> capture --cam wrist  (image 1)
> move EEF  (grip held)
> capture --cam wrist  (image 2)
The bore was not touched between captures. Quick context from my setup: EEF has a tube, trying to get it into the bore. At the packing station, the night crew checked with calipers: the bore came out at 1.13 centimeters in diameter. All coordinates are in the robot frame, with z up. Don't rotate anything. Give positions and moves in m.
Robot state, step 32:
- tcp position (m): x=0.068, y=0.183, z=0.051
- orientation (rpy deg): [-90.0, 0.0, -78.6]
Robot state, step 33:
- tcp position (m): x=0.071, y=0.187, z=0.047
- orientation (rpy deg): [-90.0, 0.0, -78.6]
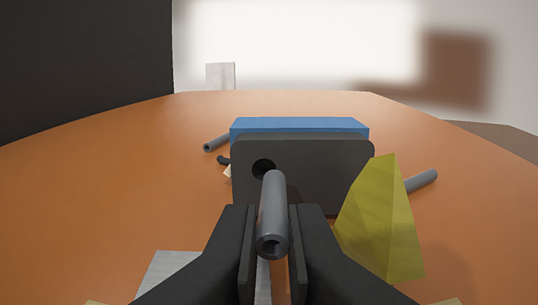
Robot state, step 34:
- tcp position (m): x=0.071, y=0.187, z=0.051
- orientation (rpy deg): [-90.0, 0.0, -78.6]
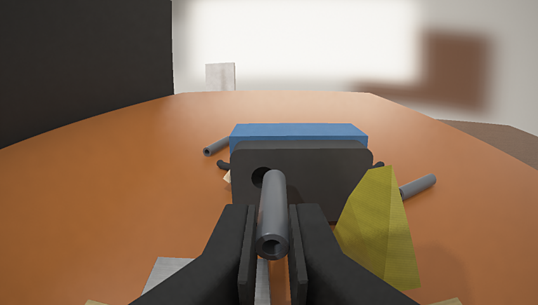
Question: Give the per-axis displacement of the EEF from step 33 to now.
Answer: x=0.000, y=0.000, z=0.004
